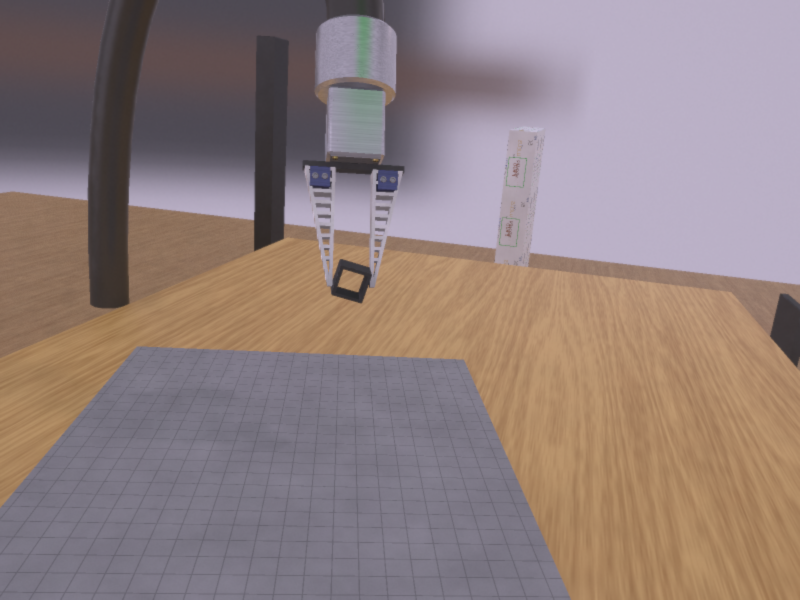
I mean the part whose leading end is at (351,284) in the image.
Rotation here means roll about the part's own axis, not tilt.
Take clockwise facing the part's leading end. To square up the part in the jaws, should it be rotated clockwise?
No
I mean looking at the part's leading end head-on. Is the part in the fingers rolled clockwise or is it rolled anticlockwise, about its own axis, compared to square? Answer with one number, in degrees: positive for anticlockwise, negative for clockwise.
-15
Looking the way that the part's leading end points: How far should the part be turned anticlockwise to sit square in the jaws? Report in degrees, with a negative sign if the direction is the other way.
-15
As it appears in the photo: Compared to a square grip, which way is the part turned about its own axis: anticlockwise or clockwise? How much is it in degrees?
Clockwise, 15°
